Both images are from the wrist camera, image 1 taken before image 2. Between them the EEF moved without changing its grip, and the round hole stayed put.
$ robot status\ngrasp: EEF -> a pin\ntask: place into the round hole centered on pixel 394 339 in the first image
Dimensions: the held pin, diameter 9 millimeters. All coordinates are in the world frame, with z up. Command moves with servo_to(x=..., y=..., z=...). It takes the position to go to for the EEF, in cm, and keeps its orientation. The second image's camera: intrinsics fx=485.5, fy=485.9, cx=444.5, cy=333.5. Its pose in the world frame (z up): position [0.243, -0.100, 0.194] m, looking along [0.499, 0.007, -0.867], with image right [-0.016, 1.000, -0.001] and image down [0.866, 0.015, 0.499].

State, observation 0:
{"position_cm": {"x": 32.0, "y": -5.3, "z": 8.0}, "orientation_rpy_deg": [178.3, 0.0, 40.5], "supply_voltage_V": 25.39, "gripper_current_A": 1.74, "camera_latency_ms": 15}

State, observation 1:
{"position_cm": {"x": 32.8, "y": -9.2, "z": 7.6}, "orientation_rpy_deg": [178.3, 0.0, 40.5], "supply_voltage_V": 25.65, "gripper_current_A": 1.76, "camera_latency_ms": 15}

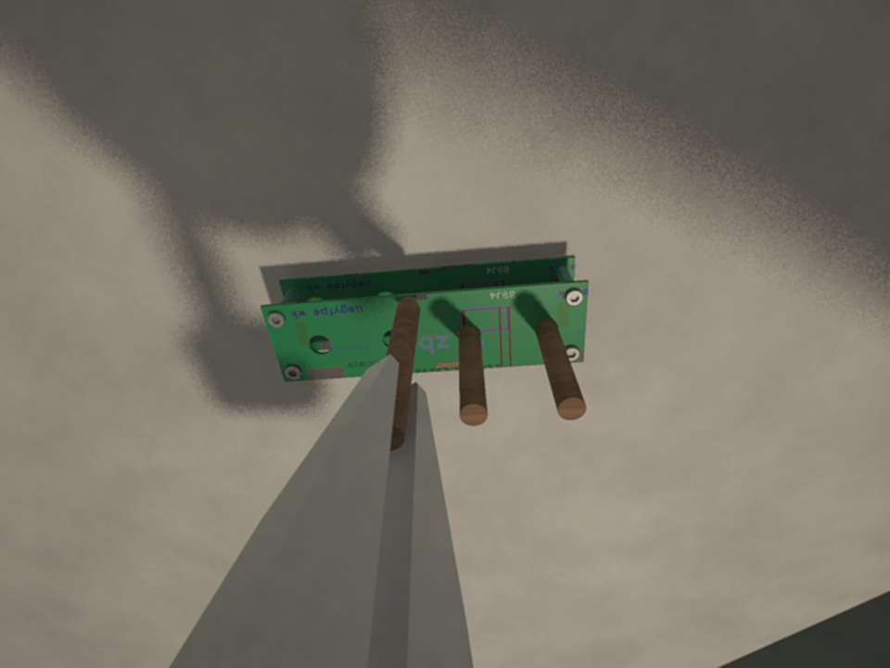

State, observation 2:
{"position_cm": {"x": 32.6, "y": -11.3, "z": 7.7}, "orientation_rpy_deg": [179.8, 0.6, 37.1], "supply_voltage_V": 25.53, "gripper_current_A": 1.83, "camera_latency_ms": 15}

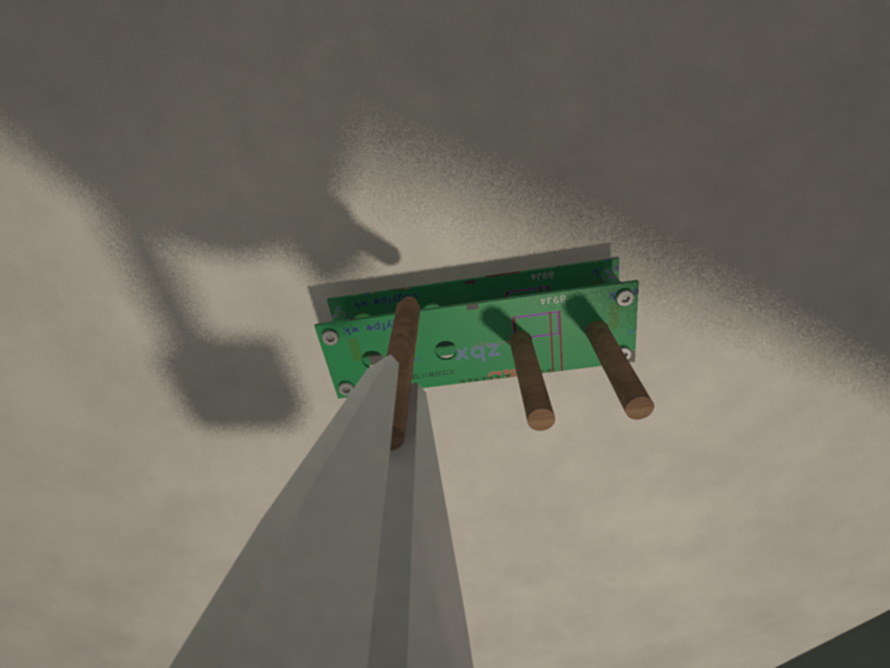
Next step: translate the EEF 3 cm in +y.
servo_to(x=32.6, y=-8.3, z=7.7)
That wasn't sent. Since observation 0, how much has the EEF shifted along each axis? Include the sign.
{"x": 0.6, "y": -6.0, "z": -0.3}
